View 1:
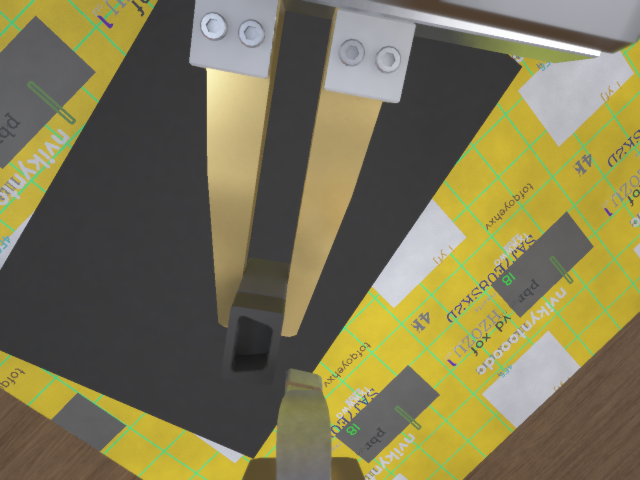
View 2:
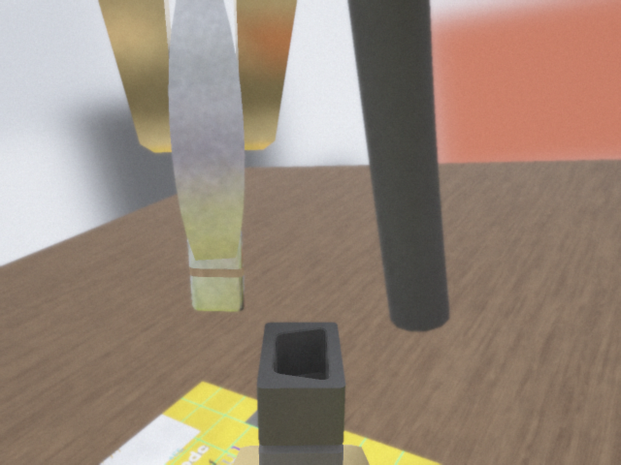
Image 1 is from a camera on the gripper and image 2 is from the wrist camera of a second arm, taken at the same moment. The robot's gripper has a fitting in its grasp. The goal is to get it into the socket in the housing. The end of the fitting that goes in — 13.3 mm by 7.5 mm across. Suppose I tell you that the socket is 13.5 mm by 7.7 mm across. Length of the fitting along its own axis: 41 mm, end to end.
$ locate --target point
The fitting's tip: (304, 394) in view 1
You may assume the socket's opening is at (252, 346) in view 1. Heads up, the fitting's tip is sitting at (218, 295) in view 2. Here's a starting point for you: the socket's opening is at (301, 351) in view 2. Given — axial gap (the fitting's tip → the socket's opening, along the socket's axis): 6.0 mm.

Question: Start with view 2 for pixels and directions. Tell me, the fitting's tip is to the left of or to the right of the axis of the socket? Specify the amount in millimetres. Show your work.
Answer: Tip at (218, 295), socket at (301, 351)
Gap along the axis ≈ 6.0 mm
Pushed straight in, it lands at (220, 330)
Its miss has a component of 79.8 px to the left
Scale that way ≈ 6.64 px/mm
Offset = 79.8 / 6.64 = 12.0 mm
Answer: left, 12.0 mm
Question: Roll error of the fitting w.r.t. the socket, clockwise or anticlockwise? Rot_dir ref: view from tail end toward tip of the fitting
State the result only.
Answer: anticlockwise
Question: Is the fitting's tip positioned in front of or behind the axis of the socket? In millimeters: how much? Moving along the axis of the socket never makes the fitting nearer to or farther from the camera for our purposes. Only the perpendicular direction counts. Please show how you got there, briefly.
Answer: View 2: tip at (218, 295), socket at (301, 351)
View 1: tip at (304, 394), socket at (252, 346)
Let g be the gap along the axis, d the offset away from view 2's camera, and s the offset to the right in view 2
s ≈ -12.0 mm
In view 2 it looks 8.4 mm out along the axis: 0.85 g + 0.53 d + 0.05 s = 8.4
In view 1 it looks 7.6 mm out along the axis: 0.45 g + 0.88 d + 0.14 s = 7.6
Solving: g = 5.9 mm, d = 7.5 mm
Answer: behind, 7.5 mm
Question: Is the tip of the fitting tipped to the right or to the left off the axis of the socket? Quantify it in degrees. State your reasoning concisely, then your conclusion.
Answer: Tip at (218, 295)
30 mm back along its center line: (206, 93)
If it were straight, that would be at (207, 93)
The difference has a component of 1.4 px to the left
At about 7.48 px/mm, that's 1.4 / 7.48 = 0.2 mm
Its tail end leans asin(0.2 / 30) = 0° that way
Answer: 0°
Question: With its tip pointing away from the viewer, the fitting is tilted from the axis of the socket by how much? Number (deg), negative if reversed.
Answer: -3
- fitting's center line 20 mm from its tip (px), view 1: (303, 461)
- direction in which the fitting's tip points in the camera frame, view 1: [-0.03, -0.30, 0.95]
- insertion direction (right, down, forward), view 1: [-0.02, -0.25, 0.97]
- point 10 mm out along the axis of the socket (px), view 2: (301, 288)
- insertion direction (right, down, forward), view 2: [-0.01, 0.95, 0.32]
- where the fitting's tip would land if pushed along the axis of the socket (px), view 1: (304, 380)
